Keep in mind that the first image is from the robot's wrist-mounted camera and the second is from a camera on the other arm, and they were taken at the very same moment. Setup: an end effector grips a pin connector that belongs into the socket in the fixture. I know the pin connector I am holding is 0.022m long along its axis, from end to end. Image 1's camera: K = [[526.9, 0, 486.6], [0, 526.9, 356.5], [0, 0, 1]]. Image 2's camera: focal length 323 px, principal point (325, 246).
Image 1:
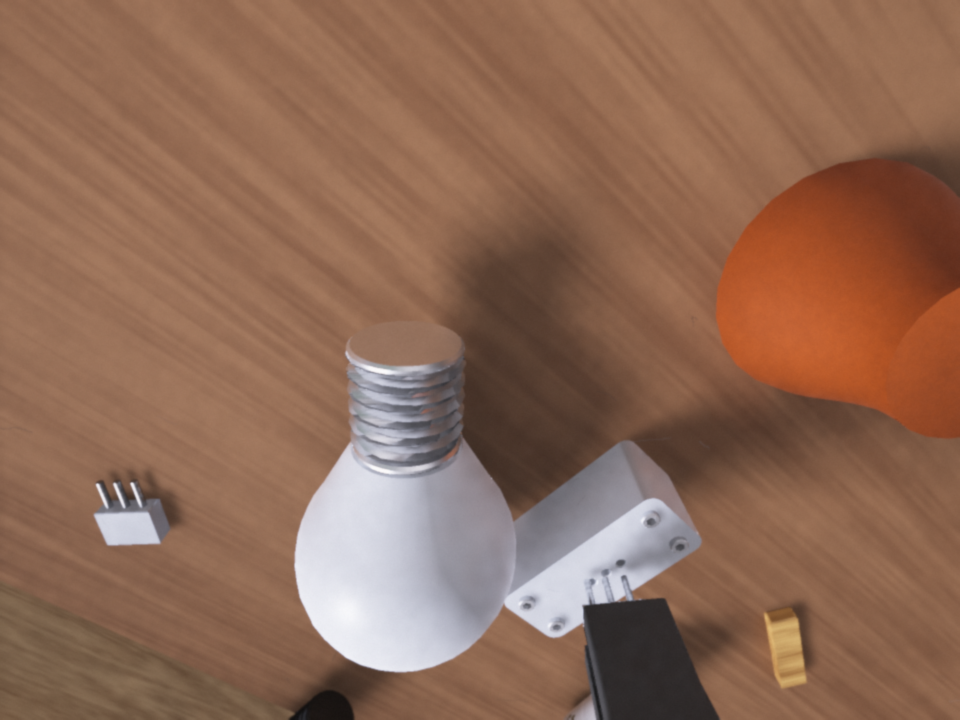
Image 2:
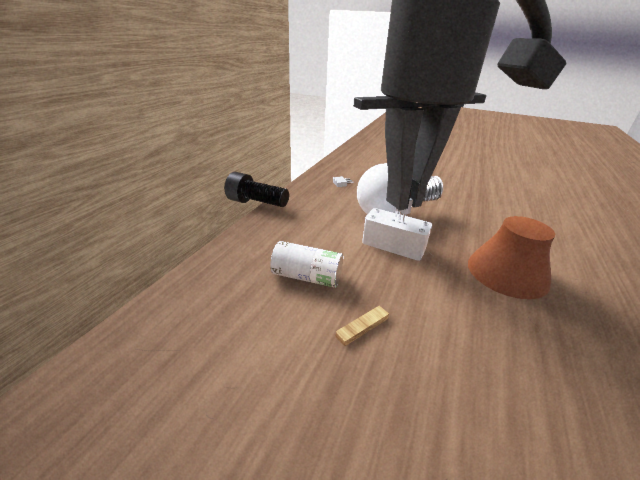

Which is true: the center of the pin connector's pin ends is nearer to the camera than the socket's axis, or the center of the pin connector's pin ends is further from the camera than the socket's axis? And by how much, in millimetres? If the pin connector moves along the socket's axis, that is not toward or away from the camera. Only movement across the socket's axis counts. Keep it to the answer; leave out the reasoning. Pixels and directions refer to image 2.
further, 0.5 mm
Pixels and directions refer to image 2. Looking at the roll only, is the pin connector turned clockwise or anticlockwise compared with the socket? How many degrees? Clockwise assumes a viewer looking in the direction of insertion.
clockwise, 38 degrees
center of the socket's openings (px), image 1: (606, 573)
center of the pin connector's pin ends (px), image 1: (605, 579)
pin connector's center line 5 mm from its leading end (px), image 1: (609, 594)
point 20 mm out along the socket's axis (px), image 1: (625, 639)
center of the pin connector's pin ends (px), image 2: (399, 219)
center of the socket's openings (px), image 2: (399, 221)
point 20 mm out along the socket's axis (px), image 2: (403, 201)
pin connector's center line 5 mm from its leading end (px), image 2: (400, 214)
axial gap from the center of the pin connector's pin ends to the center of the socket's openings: 2.0 mm
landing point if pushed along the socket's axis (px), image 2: (398, 221)
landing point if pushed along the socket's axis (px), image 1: (603, 573)
